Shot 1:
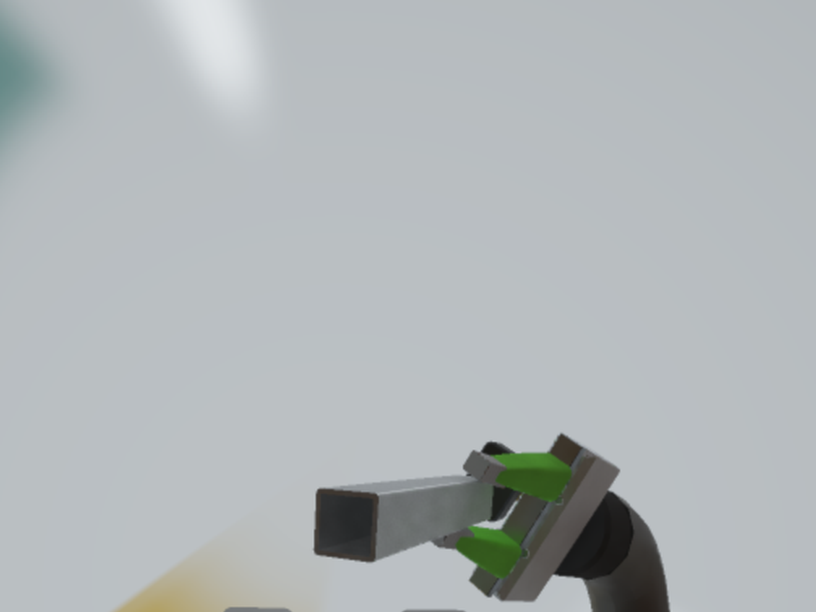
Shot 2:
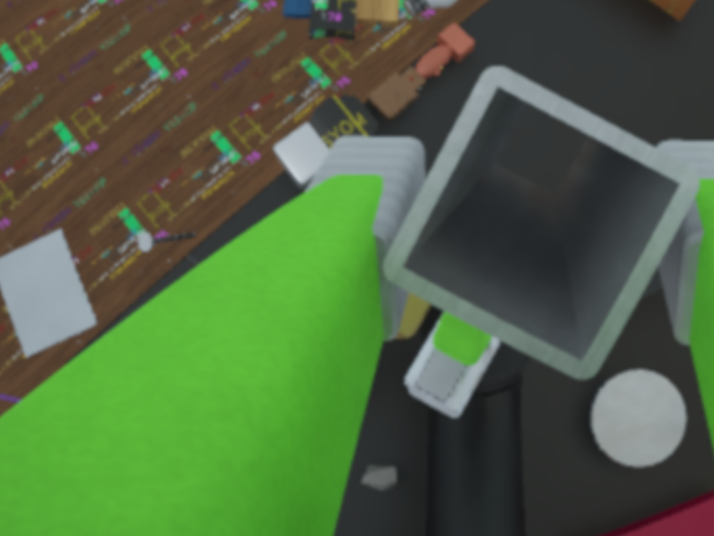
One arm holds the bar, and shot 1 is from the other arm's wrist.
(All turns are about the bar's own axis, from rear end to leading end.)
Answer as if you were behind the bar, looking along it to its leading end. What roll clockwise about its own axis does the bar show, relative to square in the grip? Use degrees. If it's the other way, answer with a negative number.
27

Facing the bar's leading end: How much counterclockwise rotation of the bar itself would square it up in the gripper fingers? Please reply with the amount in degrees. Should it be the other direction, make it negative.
-27

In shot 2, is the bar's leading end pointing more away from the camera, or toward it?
Away

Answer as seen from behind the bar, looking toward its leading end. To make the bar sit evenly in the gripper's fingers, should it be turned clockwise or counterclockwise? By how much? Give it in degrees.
Counterclockwise, 27°
